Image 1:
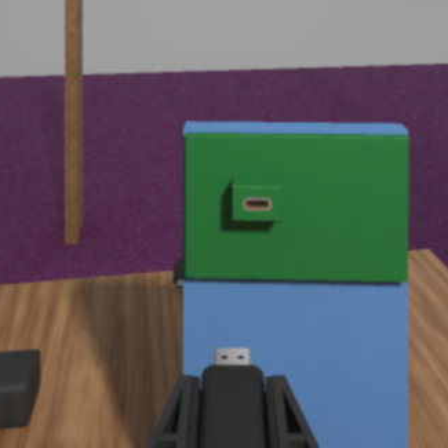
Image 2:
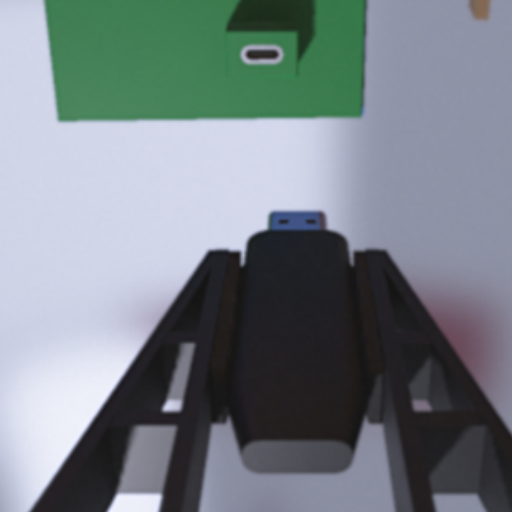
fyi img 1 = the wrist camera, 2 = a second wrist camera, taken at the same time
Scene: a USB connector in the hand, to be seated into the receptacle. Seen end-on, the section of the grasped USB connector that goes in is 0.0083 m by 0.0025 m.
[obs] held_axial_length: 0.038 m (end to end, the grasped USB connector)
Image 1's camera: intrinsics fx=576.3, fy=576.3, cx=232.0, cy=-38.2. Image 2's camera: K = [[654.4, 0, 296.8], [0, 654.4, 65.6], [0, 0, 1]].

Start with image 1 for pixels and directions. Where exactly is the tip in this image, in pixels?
[232, 353]
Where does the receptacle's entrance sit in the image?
[257, 204]
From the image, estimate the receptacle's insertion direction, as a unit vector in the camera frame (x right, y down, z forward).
[0.04, 0.00, 1.00]
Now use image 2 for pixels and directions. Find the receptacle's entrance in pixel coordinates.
[262, 54]
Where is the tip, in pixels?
[297, 217]
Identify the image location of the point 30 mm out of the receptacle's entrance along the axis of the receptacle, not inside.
[260, 93]
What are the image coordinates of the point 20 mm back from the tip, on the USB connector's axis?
[297, 311]
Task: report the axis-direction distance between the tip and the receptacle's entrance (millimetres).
80
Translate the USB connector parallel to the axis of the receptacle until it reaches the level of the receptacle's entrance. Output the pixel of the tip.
[285, 55]
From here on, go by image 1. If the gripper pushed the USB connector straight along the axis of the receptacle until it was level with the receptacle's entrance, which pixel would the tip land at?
[240, 202]
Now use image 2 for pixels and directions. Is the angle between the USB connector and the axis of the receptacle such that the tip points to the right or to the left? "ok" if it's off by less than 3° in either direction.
ok
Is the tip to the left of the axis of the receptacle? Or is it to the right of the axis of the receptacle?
right
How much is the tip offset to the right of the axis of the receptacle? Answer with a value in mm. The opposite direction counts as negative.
6
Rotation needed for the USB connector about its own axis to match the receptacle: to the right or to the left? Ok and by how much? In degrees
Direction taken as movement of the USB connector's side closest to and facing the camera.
0°
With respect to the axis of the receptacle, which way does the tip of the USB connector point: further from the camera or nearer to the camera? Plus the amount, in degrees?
0°
